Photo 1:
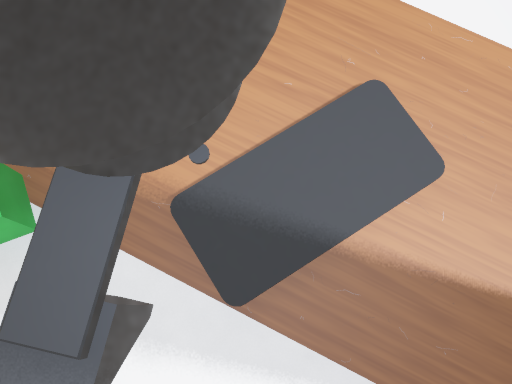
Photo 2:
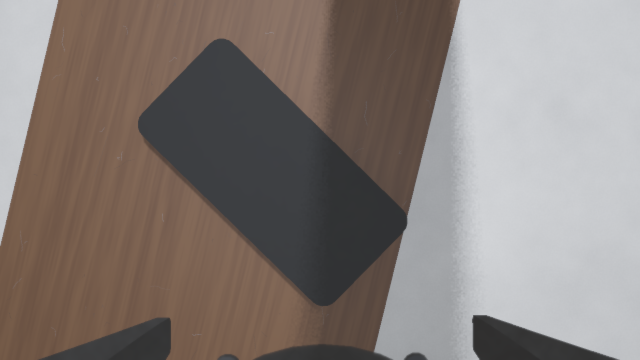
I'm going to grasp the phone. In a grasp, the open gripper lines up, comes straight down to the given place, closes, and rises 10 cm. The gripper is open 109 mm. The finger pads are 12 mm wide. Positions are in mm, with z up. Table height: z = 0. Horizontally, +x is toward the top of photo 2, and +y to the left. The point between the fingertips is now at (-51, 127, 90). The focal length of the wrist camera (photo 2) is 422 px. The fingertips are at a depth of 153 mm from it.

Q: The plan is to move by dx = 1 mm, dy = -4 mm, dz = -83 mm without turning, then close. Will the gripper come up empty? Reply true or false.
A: true

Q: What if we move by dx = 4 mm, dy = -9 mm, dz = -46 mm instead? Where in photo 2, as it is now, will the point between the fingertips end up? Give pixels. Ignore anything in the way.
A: (340, 288)

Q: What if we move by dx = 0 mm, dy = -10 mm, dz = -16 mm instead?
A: (345, 318)
